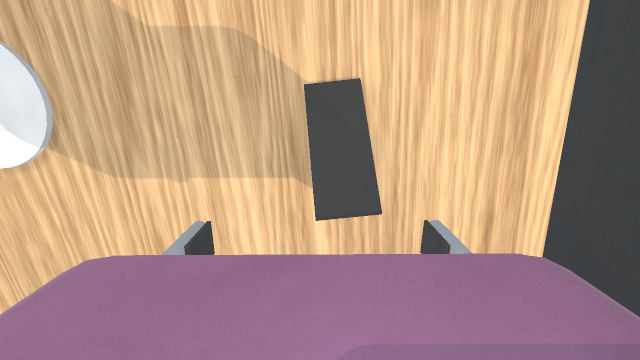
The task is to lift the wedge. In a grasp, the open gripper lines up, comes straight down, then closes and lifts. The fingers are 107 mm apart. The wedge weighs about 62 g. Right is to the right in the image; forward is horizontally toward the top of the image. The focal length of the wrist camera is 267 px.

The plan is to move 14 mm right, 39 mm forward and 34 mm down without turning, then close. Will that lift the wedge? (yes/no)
yes

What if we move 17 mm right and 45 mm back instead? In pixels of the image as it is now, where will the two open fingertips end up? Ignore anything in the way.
[252, 308] and [443, 307]

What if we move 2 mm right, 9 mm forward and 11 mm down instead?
[223, 212] and [420, 211]

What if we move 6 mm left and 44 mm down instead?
[228, 204] and [388, 204]
